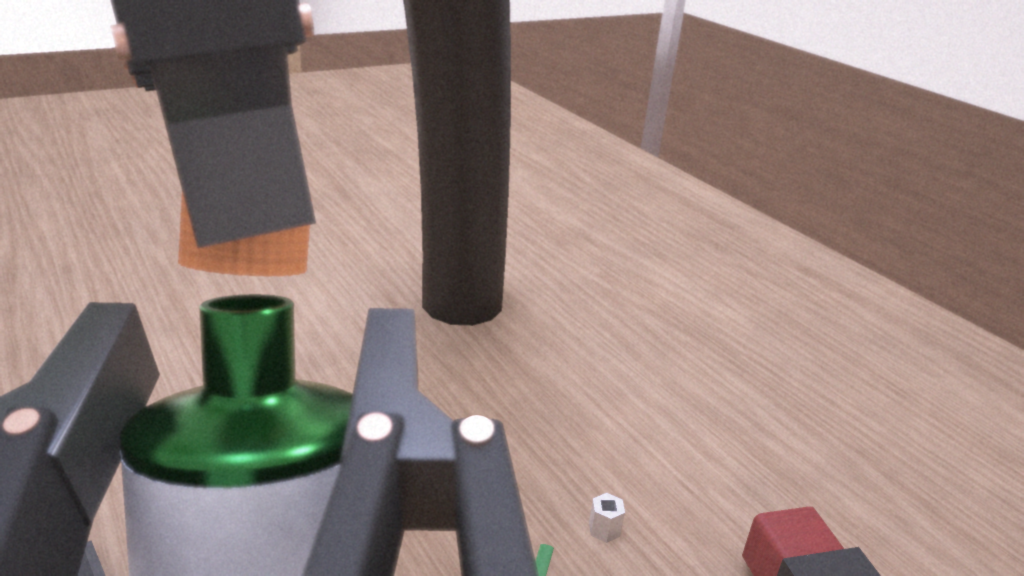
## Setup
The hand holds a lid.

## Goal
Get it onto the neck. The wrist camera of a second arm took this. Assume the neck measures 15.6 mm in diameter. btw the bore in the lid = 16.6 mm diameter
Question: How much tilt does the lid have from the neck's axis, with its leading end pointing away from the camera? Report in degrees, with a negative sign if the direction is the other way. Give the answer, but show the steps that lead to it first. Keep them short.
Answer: If it were straight, the lid would be seen about 80° from end-on
It's seen about 82° from end-on
Its rear end leans 82 - 80 = 2° further from the camera, so its leading end points nearer to the camera
So: -2
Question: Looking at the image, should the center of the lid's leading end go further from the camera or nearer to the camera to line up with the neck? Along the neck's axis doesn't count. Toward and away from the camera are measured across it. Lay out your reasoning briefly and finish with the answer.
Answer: Leading end at [243, 266], neck at [247, 302]
Gap along the axis ≈ 5.0 mm
Pushed straight on, it lands at [244, 293]
Its miss has a component of 9.4 px further from the camera
Scale that way ≈ 1.14 px/mm
Offset = 9.4 / 1.14 = 8.2 mm
So: Nearer
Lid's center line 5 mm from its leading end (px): [245, 239]
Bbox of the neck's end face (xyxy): [199, 293, 293, 312]
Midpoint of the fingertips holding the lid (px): [247, 224]
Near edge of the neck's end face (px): [247, 312]
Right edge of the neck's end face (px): [293, 301]
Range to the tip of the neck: 14.6 cm
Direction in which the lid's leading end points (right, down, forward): [-0.11, 0.98, 0.14]
